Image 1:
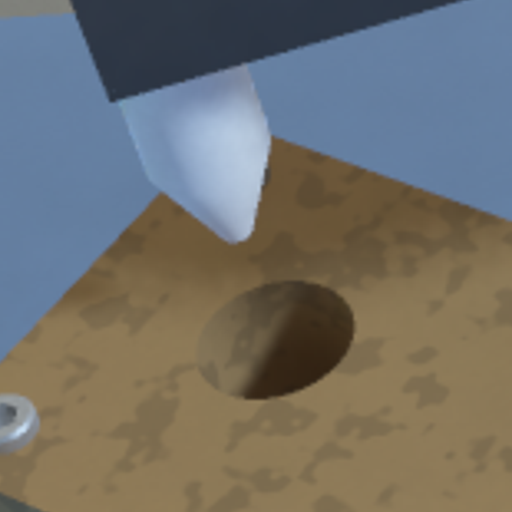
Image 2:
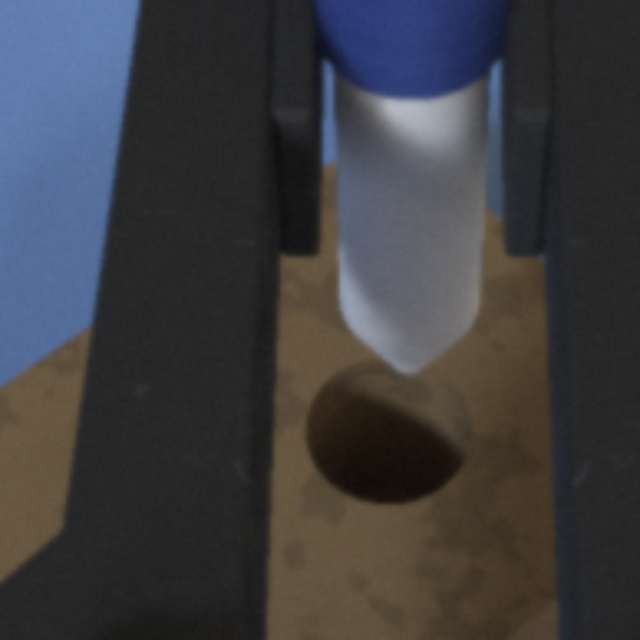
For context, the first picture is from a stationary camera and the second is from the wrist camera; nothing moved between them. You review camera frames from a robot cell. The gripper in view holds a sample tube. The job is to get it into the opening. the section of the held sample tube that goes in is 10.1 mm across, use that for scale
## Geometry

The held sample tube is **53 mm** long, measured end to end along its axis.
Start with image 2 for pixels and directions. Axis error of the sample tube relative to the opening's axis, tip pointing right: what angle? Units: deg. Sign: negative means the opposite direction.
+1

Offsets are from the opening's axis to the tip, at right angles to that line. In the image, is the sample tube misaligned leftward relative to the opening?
No

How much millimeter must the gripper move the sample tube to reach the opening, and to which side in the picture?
1.5 mm to the left
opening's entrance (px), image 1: (275, 339)
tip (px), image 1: (236, 231)
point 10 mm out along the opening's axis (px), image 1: (243, 253)
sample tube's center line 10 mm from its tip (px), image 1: (203, 141)
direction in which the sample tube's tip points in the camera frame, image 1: [0.14, 0.67, 0.73]
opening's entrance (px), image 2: (388, 429)
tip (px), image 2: (409, 359)
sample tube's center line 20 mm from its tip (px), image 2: (410, 212)
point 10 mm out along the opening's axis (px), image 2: (389, 366)
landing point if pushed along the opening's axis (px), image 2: (407, 430)
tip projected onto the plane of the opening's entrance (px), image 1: (271, 327)
